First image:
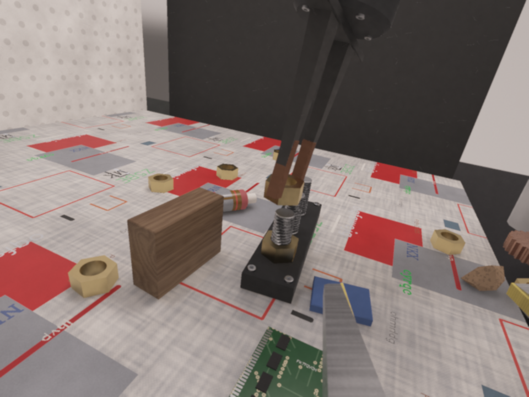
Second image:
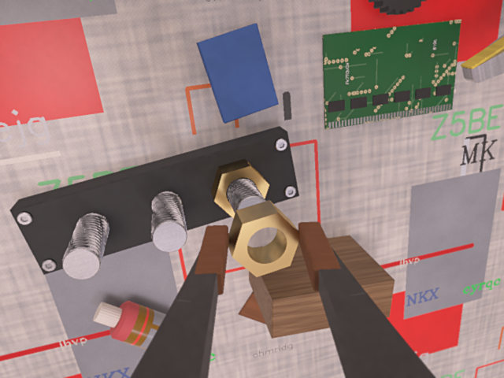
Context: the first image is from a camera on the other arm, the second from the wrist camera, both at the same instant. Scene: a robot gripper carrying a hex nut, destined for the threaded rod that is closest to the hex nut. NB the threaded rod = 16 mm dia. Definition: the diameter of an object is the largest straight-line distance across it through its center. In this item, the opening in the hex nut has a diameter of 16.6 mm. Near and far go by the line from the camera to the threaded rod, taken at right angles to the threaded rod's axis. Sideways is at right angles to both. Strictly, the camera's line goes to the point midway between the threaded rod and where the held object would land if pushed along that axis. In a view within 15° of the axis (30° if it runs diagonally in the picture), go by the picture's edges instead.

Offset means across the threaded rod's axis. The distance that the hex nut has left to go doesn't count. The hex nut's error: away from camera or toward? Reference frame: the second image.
Away from the camera.
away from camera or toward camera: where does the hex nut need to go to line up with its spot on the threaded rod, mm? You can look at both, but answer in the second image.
toward camera, 4 mm
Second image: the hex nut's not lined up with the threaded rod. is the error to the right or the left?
to the left
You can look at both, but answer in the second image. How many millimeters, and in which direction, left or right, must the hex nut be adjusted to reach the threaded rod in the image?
2 mm, right
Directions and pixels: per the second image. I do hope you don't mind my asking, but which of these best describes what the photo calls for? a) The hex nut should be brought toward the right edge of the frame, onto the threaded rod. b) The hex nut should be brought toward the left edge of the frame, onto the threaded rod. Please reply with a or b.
a
